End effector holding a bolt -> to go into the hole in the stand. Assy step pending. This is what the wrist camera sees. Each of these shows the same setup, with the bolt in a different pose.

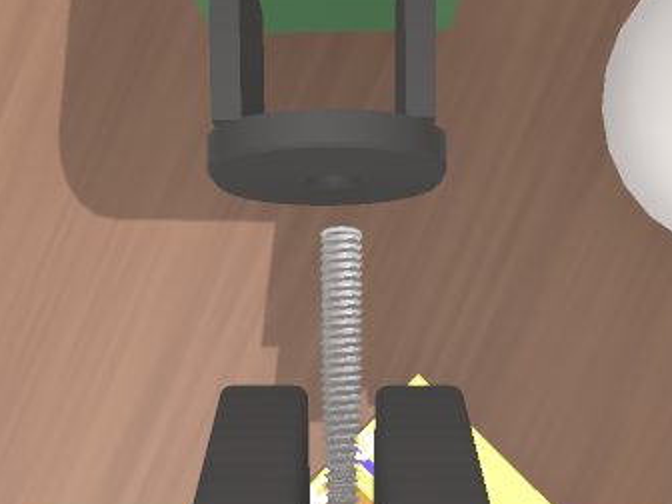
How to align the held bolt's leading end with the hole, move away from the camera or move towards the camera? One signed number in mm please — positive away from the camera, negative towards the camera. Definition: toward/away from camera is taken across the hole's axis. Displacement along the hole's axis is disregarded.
-3

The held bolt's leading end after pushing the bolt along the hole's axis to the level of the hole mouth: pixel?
(341, 186)

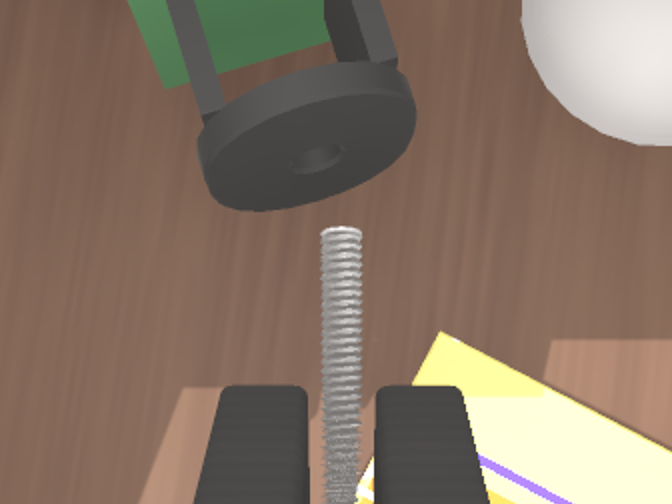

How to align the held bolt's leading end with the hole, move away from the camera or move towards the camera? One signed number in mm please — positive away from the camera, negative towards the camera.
4

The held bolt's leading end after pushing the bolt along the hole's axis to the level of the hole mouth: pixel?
(315, 148)

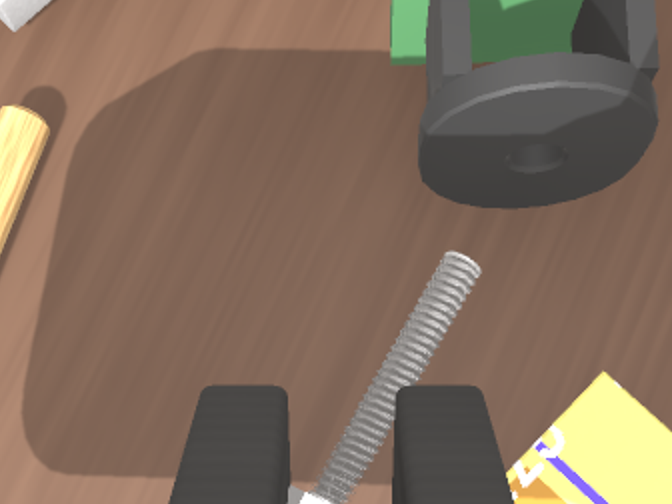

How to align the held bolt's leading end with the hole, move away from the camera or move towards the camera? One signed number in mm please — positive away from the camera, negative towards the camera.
-1

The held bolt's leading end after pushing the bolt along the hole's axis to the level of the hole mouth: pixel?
(460, 168)

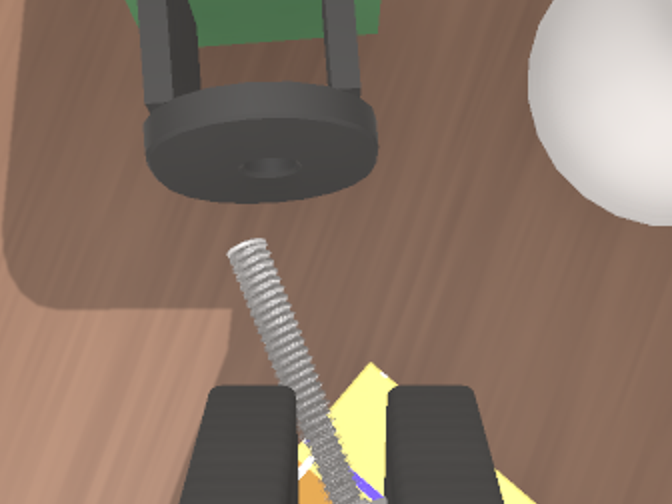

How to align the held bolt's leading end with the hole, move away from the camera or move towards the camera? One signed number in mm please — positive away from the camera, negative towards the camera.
1

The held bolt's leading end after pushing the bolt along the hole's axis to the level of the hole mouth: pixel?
(239, 168)

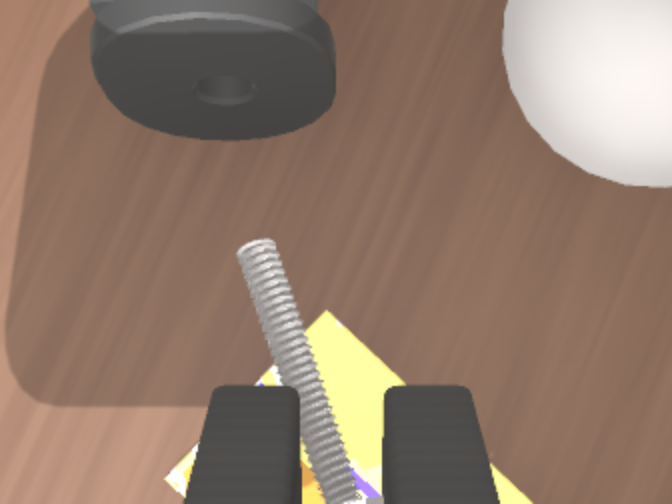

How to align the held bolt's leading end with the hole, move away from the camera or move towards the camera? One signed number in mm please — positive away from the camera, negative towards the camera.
-7

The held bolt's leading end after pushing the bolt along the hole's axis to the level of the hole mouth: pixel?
(252, 115)

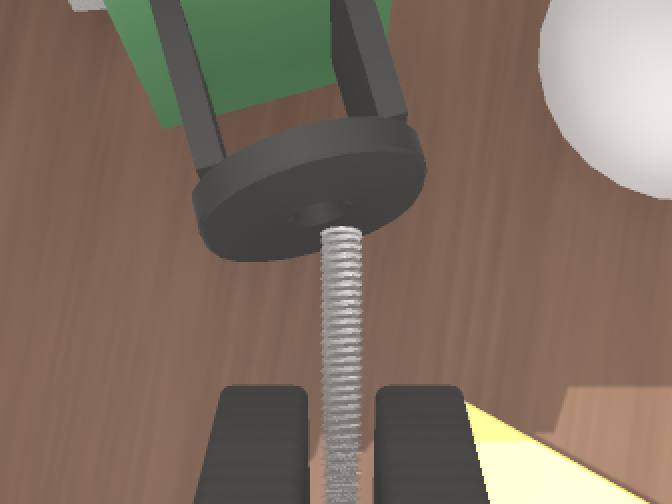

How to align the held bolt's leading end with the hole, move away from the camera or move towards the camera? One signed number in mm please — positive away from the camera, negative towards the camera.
-2

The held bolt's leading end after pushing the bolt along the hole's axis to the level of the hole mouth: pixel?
(336, 214)

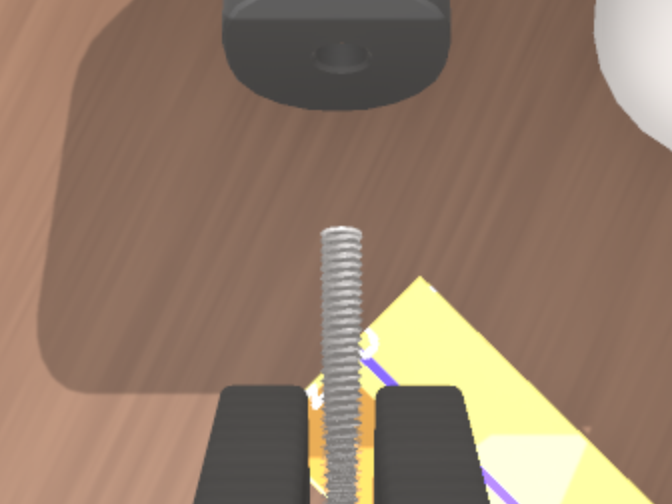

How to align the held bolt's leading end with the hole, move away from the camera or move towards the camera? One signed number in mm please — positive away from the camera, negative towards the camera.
0

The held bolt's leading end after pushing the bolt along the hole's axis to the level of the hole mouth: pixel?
(341, 59)

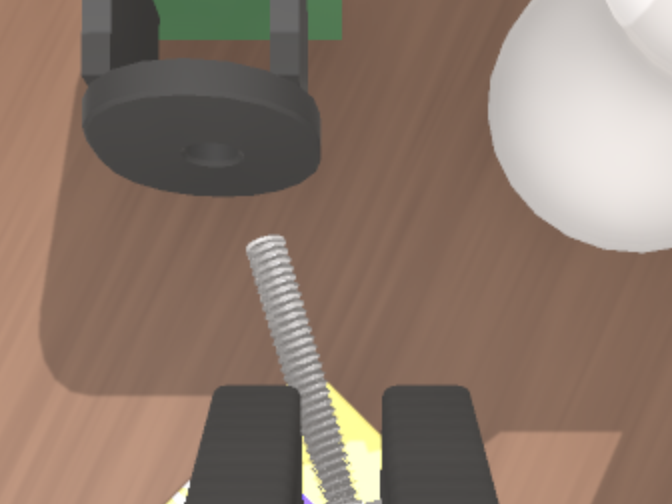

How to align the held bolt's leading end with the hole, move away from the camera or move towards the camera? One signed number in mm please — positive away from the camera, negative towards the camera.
-2

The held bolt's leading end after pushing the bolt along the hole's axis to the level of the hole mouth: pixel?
(265, 163)
